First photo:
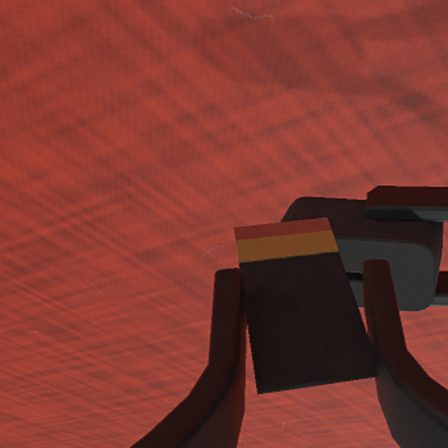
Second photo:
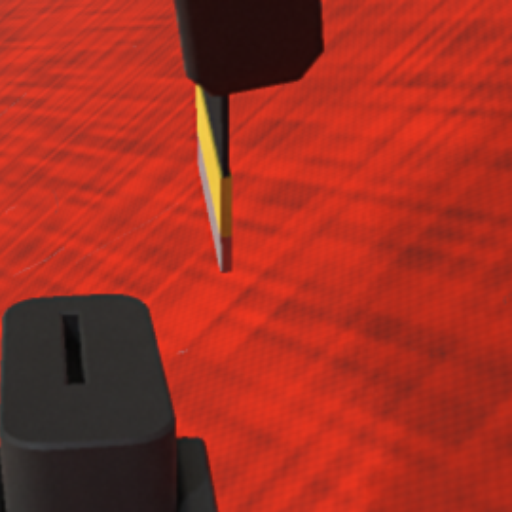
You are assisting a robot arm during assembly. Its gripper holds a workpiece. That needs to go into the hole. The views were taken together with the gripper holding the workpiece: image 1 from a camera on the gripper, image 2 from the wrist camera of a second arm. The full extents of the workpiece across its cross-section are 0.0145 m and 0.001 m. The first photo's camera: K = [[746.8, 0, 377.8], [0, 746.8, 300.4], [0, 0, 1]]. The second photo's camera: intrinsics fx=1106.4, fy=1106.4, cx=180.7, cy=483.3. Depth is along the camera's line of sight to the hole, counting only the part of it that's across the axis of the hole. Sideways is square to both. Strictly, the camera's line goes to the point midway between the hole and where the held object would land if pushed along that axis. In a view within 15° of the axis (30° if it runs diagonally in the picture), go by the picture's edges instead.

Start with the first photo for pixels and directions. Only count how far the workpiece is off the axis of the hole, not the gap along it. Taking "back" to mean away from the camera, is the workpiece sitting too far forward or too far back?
too far forward

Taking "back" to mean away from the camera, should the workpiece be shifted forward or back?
back

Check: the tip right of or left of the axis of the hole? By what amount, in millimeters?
Left, 11.3 mm

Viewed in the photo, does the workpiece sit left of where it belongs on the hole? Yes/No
Yes

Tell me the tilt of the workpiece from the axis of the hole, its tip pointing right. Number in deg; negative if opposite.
-21
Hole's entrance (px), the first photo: (333, 275)
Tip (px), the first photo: (281, 225)
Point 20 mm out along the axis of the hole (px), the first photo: (306, 339)
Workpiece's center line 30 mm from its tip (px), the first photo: (310, 344)
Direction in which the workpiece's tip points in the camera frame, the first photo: [-0.22, -0.57, 0.79]
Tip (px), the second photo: (214, 217)
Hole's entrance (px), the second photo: (73, 344)
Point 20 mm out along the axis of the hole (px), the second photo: (58, 111)
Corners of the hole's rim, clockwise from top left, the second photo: (62, 312), (77, 311), (85, 382), (67, 383)
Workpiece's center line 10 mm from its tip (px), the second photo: (212, 121)
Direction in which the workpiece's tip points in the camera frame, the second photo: [0.04, 0.59, 0.81]
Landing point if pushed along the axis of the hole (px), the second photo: (213, 310)
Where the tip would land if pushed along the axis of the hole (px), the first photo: (295, 202)
